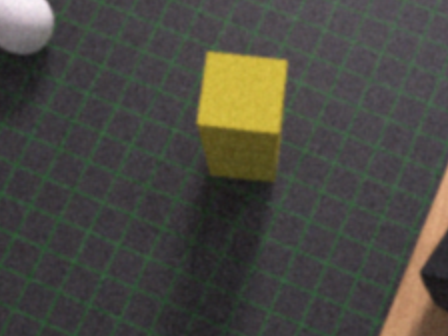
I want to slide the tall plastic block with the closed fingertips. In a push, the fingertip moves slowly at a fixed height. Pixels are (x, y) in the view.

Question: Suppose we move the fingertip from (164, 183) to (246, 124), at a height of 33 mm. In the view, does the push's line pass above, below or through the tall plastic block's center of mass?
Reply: Through it

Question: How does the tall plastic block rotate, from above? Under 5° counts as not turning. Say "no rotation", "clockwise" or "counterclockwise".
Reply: no rotation
